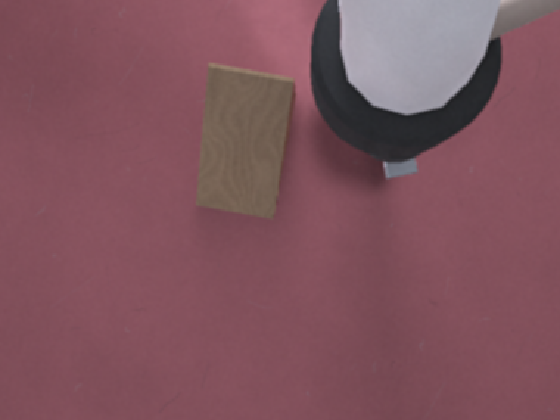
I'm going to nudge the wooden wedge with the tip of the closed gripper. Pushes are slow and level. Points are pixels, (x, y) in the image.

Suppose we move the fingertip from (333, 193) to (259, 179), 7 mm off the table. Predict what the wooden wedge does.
It slides, and turns clockwise by about 20° (seen from above).
